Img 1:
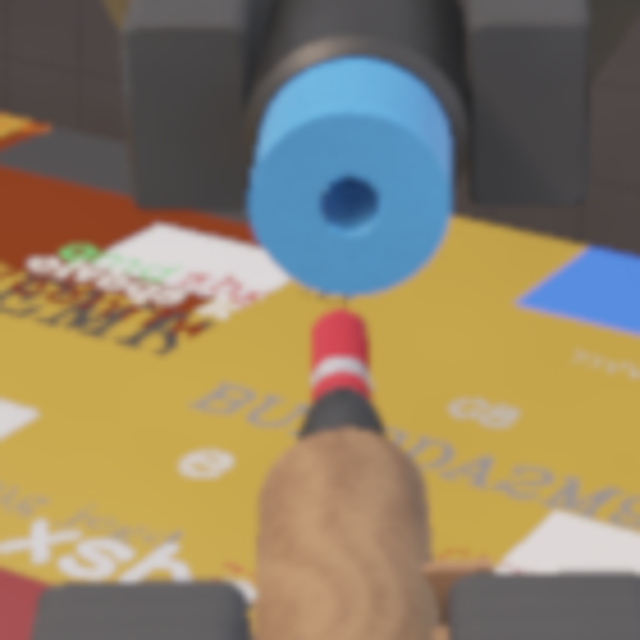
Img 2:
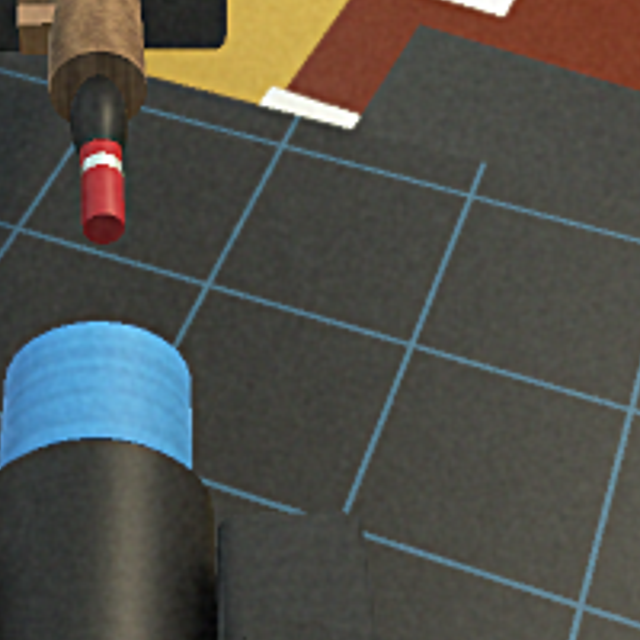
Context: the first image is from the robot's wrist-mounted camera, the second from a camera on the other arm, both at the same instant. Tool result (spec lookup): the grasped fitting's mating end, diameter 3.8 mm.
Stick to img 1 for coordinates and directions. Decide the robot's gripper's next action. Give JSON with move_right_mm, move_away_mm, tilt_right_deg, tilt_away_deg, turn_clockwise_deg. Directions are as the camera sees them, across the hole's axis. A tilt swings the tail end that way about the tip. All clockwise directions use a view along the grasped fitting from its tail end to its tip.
{"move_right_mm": -0.1, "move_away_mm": -1.0, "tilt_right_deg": -3, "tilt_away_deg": -2, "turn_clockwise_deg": 0}

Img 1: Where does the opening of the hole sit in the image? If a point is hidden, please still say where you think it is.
[350, 205]

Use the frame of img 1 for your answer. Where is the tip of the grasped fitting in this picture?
[339, 333]

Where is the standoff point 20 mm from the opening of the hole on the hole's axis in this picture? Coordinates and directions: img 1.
[338, 327]

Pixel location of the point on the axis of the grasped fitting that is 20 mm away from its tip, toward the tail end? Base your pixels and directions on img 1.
[343, 500]

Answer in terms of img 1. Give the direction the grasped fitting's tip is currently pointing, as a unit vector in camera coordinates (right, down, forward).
[-0.11, -0.31, 0.94]

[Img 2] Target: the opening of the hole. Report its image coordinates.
[98, 385]

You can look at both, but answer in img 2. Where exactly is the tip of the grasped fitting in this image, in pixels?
[104, 229]

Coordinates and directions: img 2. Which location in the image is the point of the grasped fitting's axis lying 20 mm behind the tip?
[98, 92]

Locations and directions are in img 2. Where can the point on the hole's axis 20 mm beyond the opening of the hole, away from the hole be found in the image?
[104, 211]

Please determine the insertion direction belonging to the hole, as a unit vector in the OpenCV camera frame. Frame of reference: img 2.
[0.06, 0.61, -0.79]

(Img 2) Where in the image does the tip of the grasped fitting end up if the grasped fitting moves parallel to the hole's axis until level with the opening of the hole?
[98, 393]

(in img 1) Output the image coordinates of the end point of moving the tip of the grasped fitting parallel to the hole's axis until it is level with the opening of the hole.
[350, 218]
